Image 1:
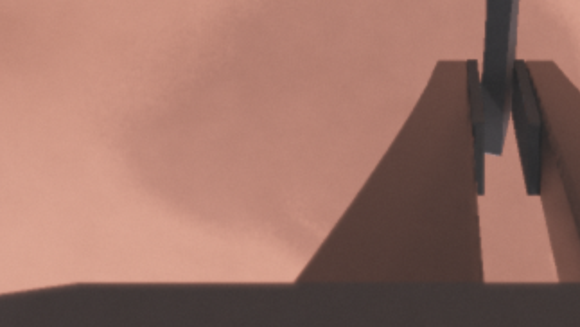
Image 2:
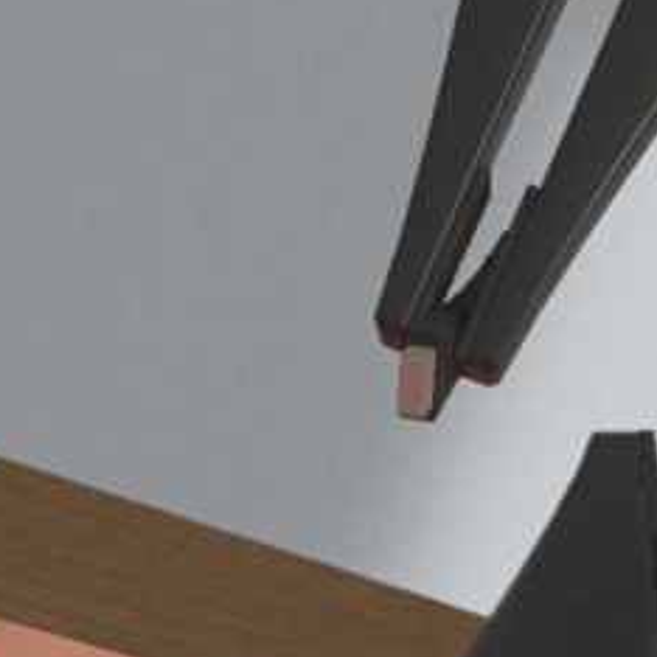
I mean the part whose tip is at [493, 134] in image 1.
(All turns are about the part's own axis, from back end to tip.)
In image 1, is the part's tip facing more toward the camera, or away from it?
away
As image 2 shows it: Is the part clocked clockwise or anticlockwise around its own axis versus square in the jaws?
anticlockwise
